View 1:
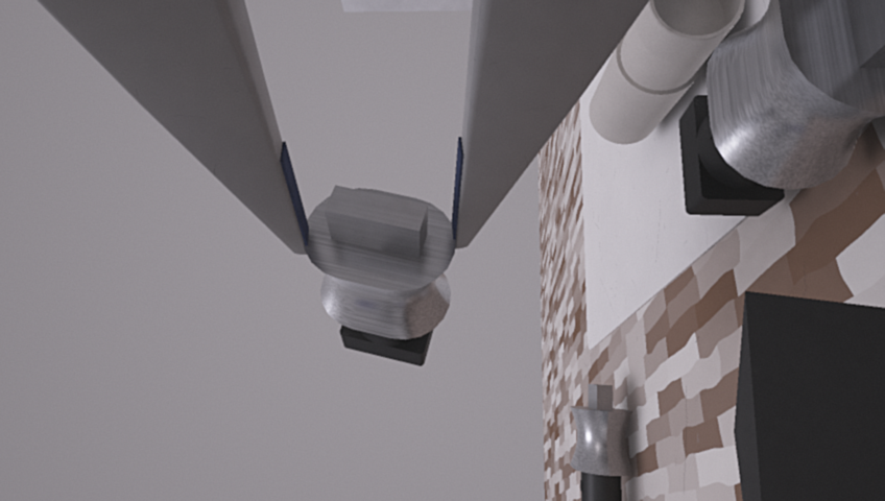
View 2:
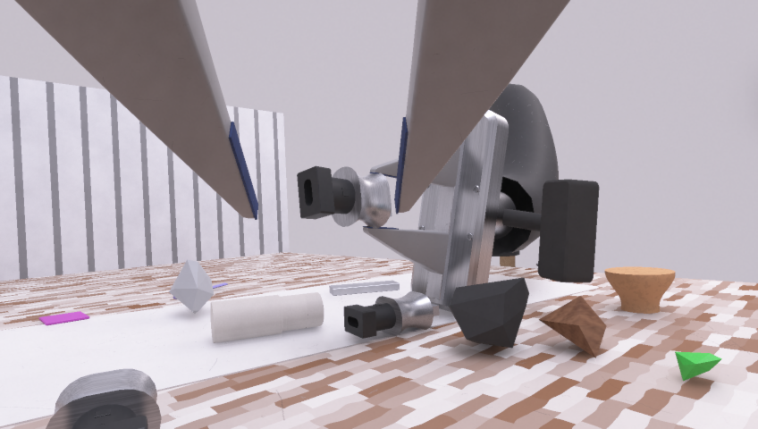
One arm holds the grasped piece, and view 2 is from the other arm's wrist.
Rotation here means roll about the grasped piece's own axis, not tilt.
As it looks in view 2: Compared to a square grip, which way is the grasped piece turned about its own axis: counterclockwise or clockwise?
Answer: Counterclockwise

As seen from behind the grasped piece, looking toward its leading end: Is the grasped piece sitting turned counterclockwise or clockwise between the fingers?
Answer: Clockwise

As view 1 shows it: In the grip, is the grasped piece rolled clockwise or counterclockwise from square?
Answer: Clockwise

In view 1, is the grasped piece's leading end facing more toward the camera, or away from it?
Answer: Away
